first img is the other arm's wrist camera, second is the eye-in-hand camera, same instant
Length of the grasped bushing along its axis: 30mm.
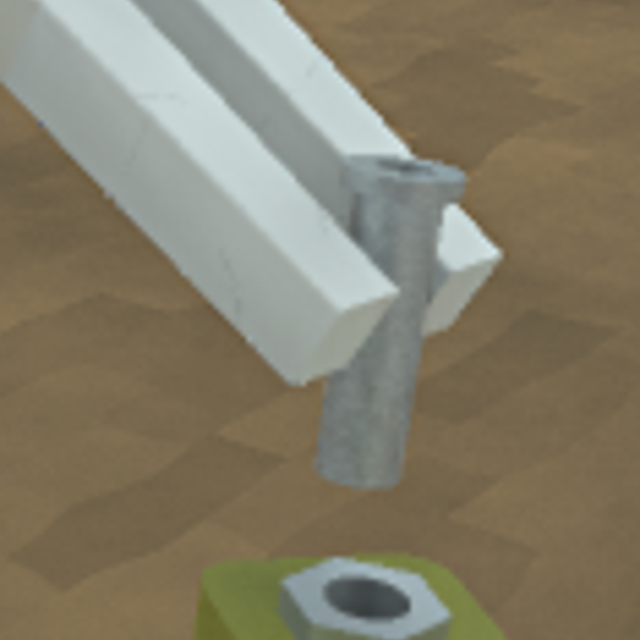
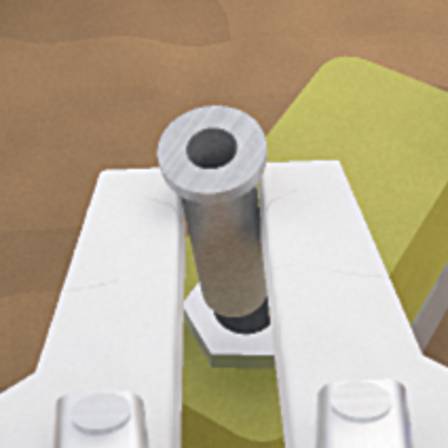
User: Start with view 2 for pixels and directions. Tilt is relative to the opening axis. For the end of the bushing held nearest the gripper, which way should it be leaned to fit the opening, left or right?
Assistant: right
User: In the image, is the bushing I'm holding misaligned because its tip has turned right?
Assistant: Yes
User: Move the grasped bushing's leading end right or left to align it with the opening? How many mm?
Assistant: right, 1.4 mm
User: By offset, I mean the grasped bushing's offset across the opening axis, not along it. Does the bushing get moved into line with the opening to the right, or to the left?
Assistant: right
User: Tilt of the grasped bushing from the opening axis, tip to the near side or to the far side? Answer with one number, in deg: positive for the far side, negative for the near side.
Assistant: 4
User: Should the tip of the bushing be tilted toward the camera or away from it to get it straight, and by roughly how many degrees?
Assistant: Toward the camera, 4°
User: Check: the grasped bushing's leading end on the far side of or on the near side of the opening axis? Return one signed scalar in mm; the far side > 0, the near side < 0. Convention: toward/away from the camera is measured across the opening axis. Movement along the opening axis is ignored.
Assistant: -4.8
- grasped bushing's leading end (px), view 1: [357, 473]
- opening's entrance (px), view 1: [366, 598]
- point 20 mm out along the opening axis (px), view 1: [399, 418]
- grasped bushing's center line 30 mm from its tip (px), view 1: [403, 172]
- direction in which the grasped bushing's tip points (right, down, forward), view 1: [-0.12, 0.88, 0.47]
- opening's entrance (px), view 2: [245, 306]
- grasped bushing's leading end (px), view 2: [234, 286]
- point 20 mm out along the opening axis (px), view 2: [245, 219]
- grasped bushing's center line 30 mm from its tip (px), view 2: [212, 150]
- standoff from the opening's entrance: 11.8 mm
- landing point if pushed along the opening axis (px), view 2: [235, 335]
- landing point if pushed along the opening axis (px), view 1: [339, 576]
